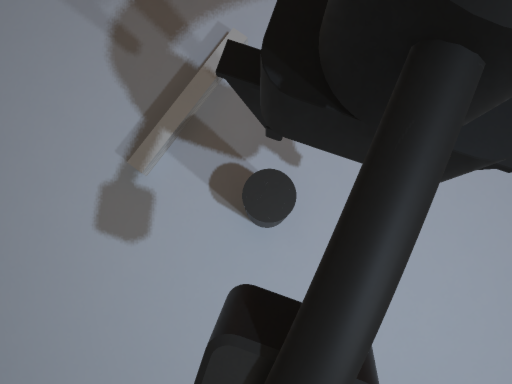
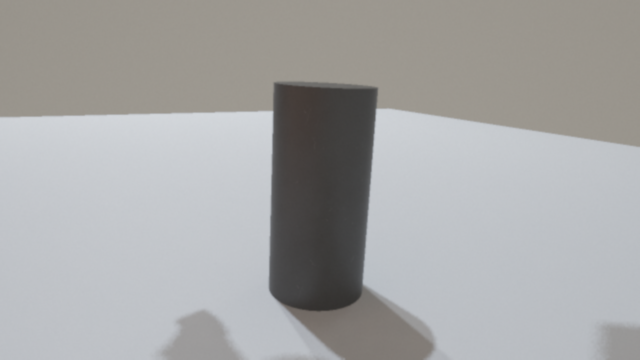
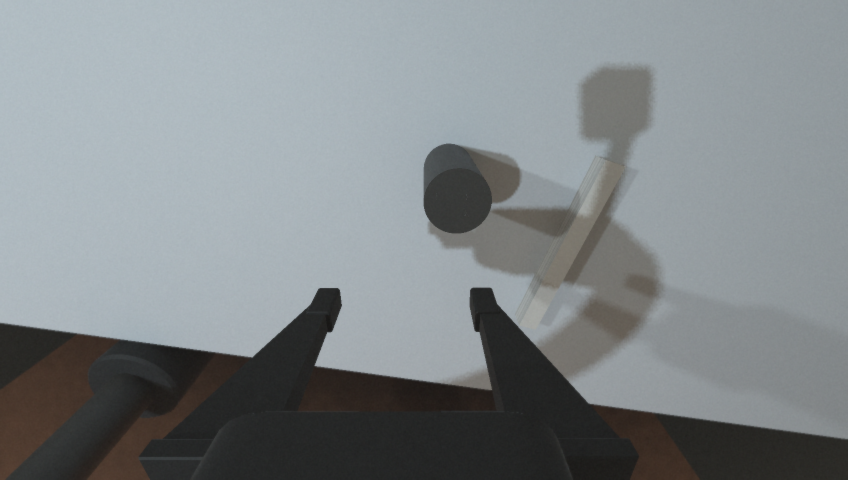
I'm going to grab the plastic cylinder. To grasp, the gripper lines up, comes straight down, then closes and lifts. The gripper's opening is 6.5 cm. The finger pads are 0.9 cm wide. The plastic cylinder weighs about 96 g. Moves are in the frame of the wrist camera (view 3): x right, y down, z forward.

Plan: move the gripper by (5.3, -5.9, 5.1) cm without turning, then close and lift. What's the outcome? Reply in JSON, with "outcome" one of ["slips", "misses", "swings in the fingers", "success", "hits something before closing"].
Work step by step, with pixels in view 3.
Open fingertips: (440, 194) and (540, 194)
Their height above the table: 6.0 cm
Way in: a finger hits the plastic cylinder at (424, 211).
Answer: {"outcome": "hits something before closing"}
